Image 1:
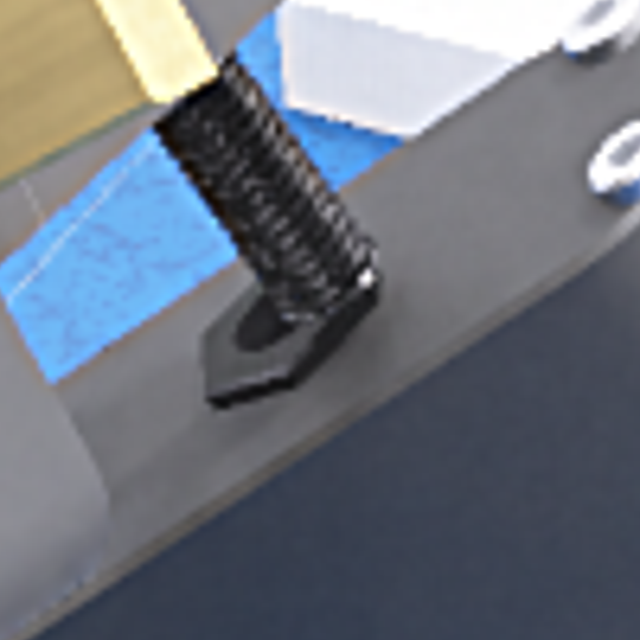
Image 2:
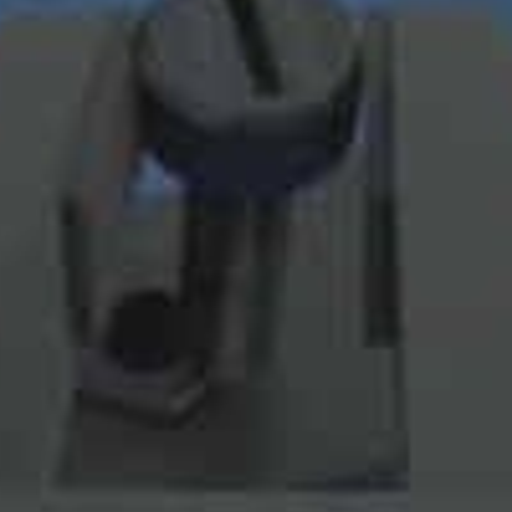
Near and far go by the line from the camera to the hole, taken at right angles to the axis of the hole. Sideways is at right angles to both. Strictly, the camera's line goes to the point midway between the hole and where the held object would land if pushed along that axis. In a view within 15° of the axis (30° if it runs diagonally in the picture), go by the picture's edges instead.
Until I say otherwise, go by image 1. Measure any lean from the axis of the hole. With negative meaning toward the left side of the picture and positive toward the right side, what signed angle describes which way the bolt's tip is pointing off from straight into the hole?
-5°
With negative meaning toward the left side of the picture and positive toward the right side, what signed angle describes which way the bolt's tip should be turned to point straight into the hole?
+5°
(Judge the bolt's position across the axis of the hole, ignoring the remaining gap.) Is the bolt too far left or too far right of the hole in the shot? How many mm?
Right, 3.7 mm
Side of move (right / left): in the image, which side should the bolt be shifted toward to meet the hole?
Left
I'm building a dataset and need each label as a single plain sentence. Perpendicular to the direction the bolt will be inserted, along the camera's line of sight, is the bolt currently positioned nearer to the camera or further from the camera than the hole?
It is positioned nearer to the camera.
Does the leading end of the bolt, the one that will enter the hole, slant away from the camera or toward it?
away
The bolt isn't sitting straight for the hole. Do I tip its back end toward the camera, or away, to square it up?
Away
